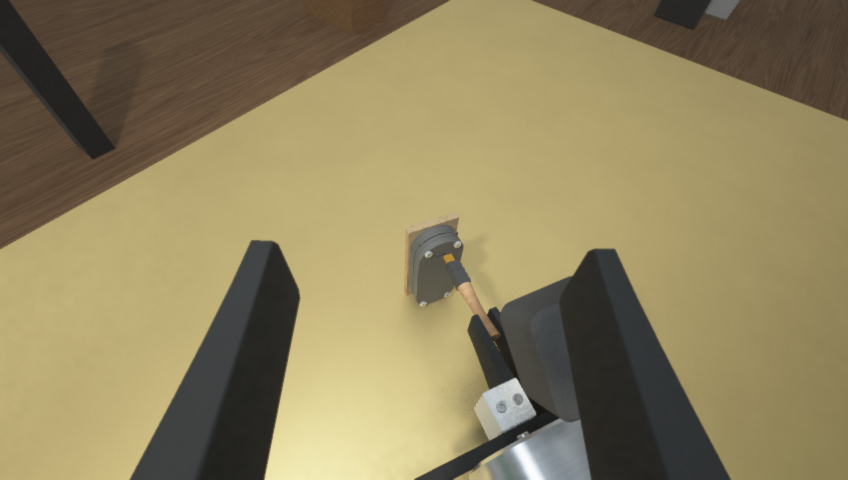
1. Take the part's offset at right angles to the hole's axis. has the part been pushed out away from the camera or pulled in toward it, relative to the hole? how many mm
pushed out away from the camera, 2.8 mm
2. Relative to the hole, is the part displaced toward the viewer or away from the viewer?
Away from the viewer
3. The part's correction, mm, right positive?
-3.0 mm
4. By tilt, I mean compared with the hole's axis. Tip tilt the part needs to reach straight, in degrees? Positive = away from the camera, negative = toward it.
-3.0°
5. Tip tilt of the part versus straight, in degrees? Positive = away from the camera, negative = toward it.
+3.0°
